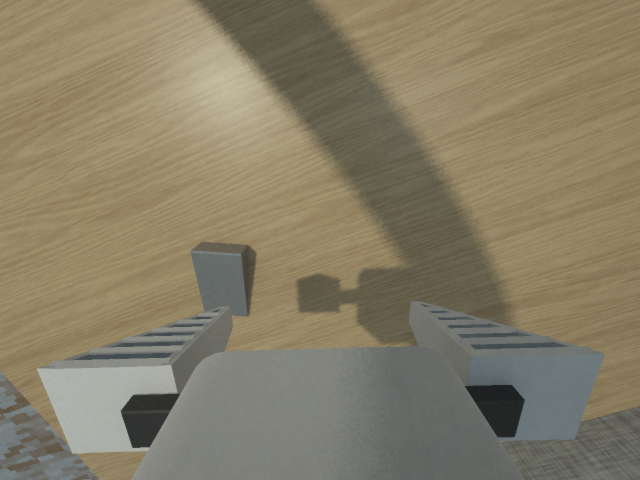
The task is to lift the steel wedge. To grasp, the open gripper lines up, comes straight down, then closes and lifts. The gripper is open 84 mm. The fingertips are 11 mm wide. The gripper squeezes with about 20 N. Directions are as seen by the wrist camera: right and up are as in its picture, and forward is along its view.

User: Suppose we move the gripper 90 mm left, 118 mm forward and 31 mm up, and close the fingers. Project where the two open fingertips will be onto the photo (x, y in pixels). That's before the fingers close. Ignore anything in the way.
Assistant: [175, 245] and [267, 243]

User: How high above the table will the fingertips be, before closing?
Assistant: 4 mm

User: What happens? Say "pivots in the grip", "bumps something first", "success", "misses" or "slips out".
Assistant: success

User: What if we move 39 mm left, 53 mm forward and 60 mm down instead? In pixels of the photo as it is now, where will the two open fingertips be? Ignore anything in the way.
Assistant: [199, 382] and [324, 379]

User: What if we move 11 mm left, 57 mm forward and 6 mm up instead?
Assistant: [243, 284] and [366, 280]

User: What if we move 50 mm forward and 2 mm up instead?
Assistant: [257, 291] and [384, 288]
